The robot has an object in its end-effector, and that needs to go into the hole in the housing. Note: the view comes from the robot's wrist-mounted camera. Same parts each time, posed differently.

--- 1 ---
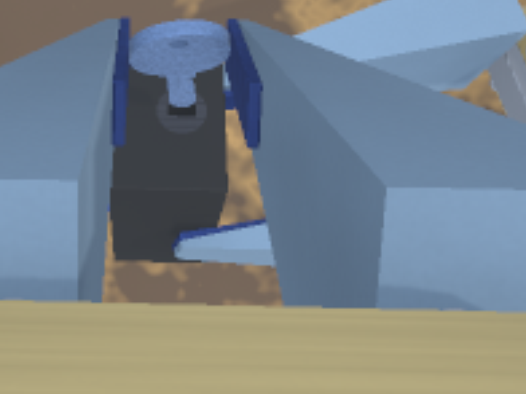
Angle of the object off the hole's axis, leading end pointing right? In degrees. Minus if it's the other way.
4
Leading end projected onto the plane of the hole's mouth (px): [181, 116]

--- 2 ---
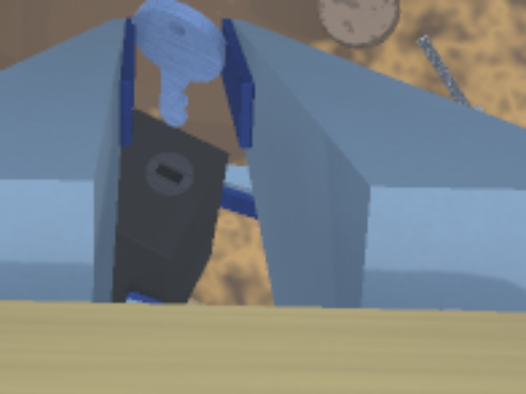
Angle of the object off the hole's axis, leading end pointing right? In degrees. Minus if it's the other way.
0
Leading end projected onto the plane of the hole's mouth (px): [169, 174]

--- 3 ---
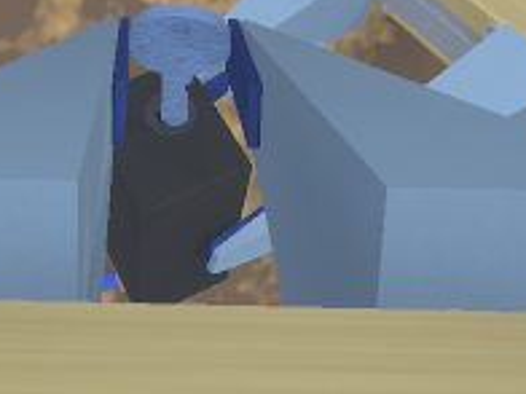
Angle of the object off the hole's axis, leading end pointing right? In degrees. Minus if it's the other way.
0
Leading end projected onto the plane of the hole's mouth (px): [174, 124]

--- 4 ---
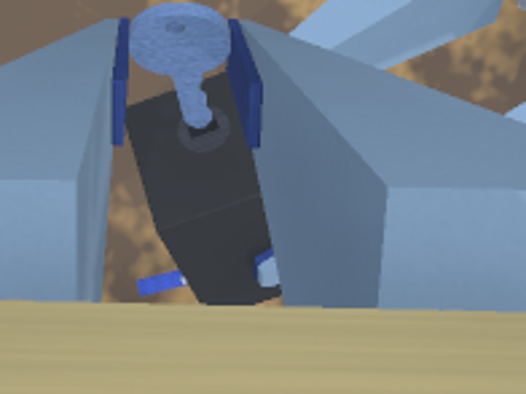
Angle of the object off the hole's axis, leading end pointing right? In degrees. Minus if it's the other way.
-4
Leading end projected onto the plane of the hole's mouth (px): [202, 128]

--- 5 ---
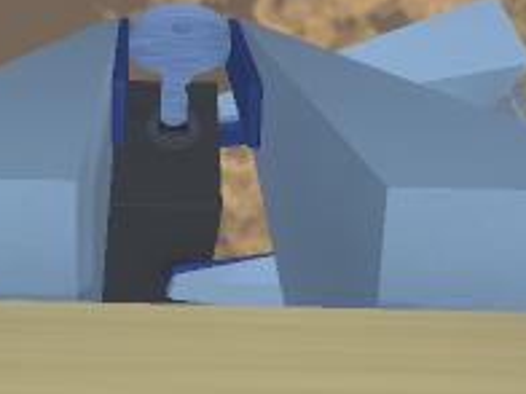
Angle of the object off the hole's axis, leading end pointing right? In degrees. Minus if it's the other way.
0
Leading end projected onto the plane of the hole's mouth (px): [173, 127]

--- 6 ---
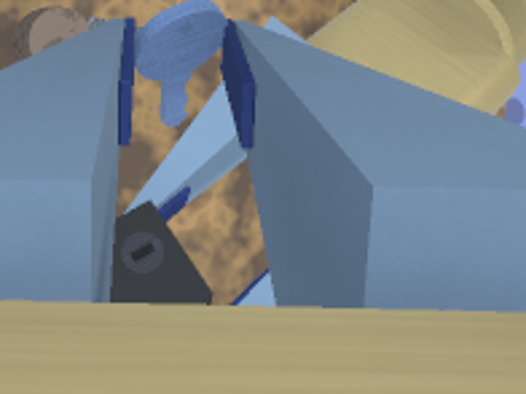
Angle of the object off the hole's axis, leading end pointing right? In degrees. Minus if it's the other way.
0
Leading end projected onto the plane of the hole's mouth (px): [165, 235]

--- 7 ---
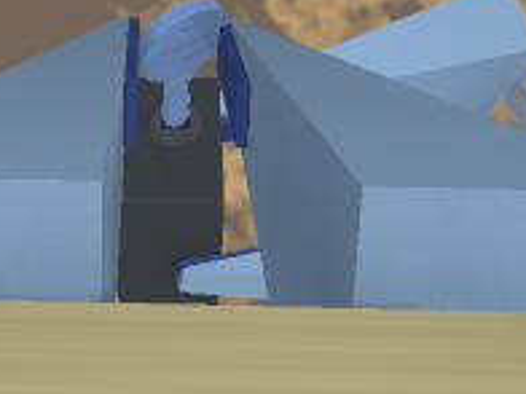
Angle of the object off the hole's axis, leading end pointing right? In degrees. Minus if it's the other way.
-3
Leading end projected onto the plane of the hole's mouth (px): [176, 131]

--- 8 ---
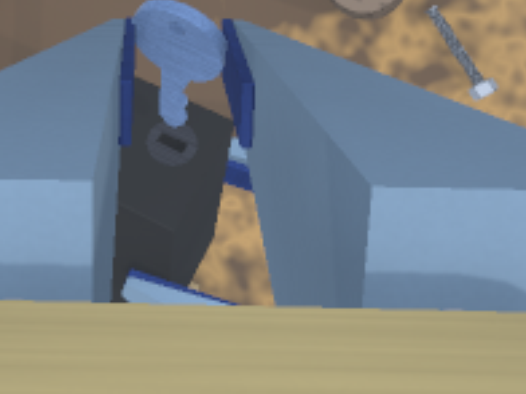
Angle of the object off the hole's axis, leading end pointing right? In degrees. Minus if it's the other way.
0
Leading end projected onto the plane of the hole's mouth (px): [171, 143]
